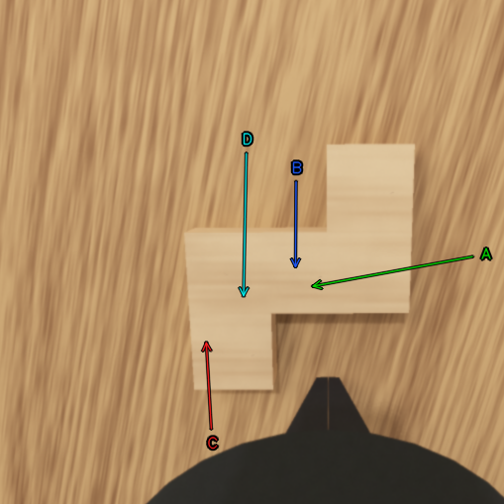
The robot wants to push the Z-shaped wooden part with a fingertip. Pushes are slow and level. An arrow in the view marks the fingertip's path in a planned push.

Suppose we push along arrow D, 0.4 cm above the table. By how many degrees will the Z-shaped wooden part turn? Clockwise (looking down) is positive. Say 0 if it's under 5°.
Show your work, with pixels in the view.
The push goes from [246, 153] to [243, 295].
In the view, it goes mostly down.
The center of mass is at [299, 269].
The push's line passes left of the center of mass.
Pushing down, left of the center of mass, turns it counterclockwise.
Answer: -26
